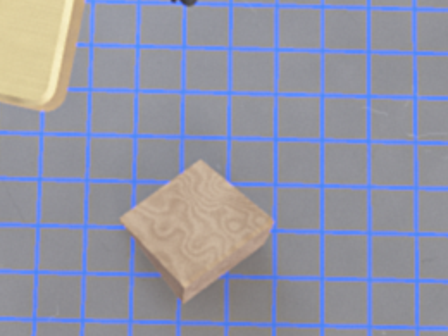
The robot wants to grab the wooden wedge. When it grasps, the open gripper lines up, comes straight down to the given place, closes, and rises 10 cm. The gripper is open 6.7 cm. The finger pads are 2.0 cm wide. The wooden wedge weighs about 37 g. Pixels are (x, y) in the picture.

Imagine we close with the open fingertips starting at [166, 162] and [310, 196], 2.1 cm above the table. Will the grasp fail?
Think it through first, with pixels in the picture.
Way in: clear.
The fingers overlap it by 1.1 cm from their tips.
They meet a corner or a slope.
That's too steep for friction to hold.
Answer: Yes.
